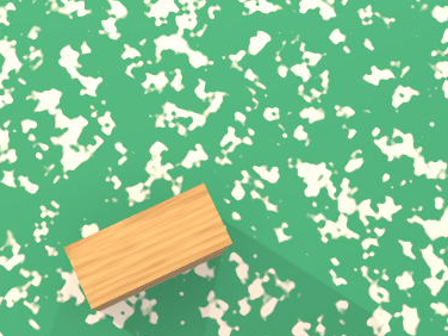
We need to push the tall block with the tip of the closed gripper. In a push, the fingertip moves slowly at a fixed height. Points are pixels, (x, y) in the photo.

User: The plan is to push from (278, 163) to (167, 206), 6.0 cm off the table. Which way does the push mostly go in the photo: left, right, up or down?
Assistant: left

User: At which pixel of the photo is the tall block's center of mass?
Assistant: (148, 251)

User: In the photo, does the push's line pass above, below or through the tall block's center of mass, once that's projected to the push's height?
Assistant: Above it

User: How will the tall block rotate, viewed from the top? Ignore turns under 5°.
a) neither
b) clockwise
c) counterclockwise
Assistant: c
